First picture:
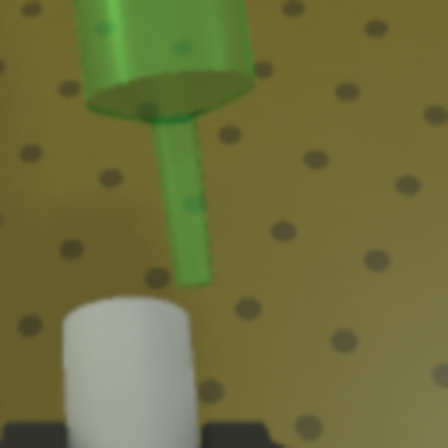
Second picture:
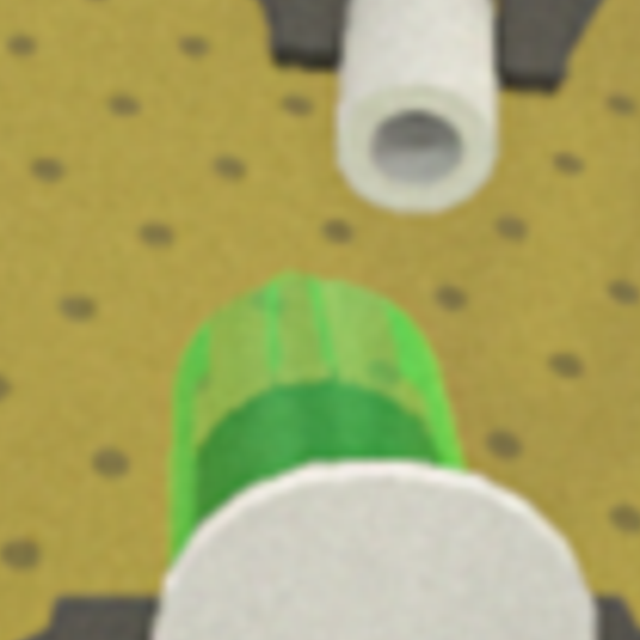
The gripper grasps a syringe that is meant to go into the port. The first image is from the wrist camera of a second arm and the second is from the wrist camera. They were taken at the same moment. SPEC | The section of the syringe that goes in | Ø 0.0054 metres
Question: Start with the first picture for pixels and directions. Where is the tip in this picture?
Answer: x=195, y=285
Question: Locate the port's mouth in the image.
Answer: x=125, y=324
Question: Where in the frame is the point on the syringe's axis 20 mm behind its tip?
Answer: x=173, y=118
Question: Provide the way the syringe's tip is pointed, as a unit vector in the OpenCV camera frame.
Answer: [0.11, 0.98, -0.17]
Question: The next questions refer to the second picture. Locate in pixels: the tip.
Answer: x=293, y=293
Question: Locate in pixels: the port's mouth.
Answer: x=415, y=148
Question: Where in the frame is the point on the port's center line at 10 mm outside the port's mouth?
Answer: x=413, y=220
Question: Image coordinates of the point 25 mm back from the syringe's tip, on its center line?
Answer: x=308, y=415
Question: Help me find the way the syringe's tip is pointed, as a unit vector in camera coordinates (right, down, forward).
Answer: [-0.02, -0.36, 0.93]
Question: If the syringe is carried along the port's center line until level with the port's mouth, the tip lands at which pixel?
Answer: x=299, y=230
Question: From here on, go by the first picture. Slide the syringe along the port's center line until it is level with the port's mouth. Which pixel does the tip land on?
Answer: x=202, y=356
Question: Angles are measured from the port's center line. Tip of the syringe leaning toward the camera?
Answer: No
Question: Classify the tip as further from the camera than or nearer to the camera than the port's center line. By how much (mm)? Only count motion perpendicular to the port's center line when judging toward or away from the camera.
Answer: 10.7 mm further
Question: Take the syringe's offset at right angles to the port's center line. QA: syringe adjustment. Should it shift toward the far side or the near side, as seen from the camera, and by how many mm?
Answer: Near side, 10.7 mm
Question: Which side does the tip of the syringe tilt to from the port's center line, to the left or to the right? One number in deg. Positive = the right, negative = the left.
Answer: 3
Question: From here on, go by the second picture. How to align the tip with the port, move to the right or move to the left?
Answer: Right
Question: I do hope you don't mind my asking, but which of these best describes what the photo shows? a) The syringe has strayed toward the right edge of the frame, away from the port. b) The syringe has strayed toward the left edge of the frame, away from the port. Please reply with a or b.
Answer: b
